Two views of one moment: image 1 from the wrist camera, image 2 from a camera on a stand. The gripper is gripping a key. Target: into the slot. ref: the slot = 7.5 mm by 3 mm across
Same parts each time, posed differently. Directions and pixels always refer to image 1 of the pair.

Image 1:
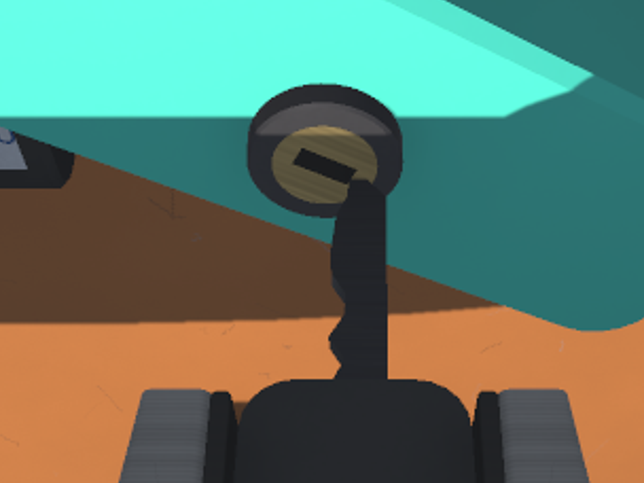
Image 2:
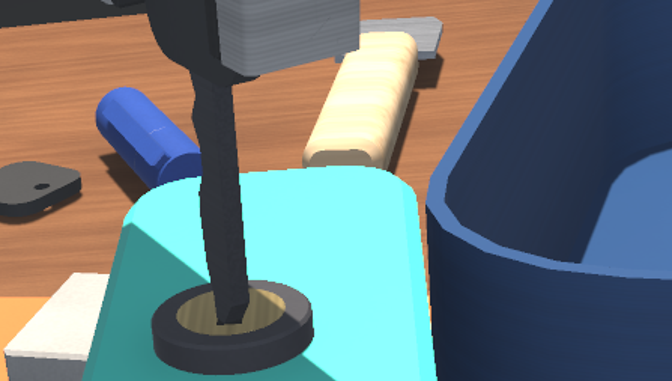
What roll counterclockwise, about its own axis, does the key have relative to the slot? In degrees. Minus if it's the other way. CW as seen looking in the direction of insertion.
+29

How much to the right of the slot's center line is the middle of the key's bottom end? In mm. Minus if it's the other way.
+4.1

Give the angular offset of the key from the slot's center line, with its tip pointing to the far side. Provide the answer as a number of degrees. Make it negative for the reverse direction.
+1

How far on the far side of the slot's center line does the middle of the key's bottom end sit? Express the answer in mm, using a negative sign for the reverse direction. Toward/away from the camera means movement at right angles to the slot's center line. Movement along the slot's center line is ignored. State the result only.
+1.8

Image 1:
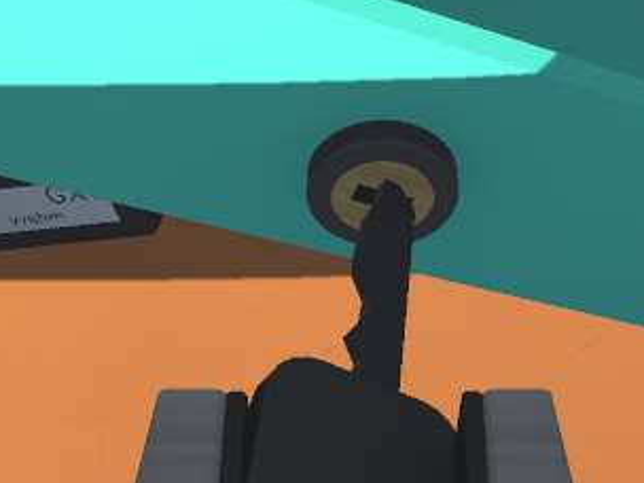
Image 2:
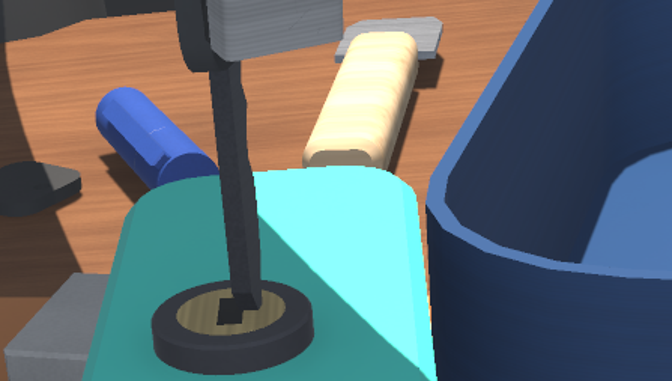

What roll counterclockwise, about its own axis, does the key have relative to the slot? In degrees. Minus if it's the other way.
-11

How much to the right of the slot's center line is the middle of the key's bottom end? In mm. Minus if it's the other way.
+0.7

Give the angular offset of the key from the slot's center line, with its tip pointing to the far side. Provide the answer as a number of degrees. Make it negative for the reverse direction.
+1

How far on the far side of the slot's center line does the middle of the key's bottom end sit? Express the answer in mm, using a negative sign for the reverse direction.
-2.3

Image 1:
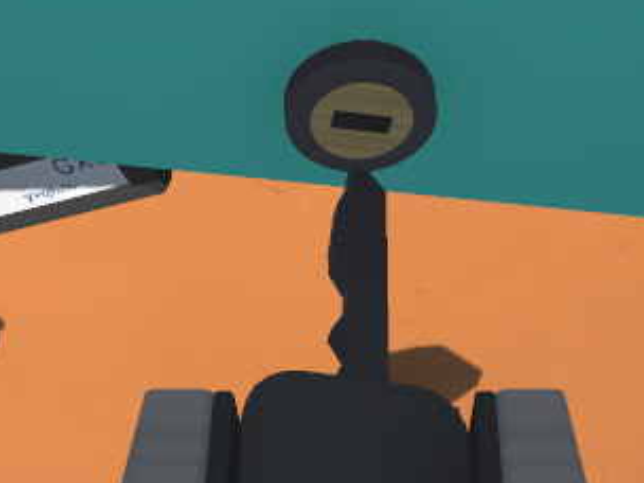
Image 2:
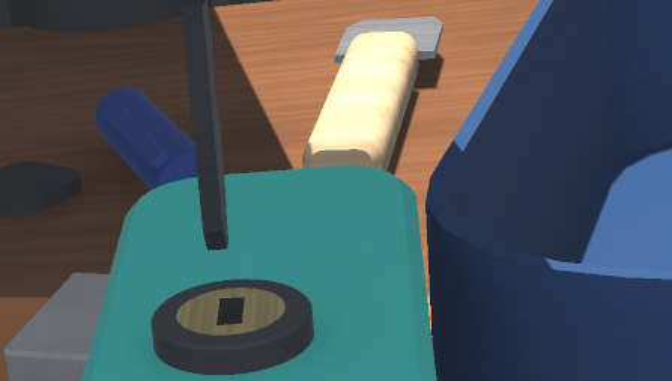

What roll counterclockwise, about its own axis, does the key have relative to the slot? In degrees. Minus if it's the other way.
-2

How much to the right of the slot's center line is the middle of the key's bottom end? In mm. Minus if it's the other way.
-1.2

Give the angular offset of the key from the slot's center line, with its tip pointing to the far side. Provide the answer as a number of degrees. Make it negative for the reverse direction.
+1

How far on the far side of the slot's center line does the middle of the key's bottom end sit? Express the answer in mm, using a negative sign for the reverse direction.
+0.5
